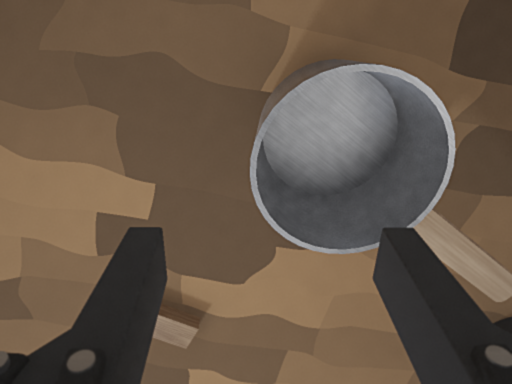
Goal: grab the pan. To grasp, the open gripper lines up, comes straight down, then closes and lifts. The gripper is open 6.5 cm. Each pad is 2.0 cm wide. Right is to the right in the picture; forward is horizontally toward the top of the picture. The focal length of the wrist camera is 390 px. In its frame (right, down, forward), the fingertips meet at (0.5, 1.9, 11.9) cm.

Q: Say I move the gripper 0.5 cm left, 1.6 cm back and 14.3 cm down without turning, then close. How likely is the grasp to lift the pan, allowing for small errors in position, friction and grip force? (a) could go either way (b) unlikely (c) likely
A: c

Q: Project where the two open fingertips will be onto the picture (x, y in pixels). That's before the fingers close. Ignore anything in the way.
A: (198, 144) and (298, 145)

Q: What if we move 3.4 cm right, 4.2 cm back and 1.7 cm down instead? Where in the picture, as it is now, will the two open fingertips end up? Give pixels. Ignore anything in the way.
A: (271, 314) and (433, 312)

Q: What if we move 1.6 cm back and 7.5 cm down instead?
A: (195, 191) and (326, 192)

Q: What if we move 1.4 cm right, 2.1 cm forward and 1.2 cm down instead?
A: (209, 174) and (418, 176)

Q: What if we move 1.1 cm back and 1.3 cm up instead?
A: (161, 313) and (385, 312)

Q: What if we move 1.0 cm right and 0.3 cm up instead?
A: (197, 260) and (413, 260)

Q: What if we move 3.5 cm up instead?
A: (137, 350) and (425, 347)

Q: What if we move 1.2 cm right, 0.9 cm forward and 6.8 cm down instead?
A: (216, 146) and (358, 148)
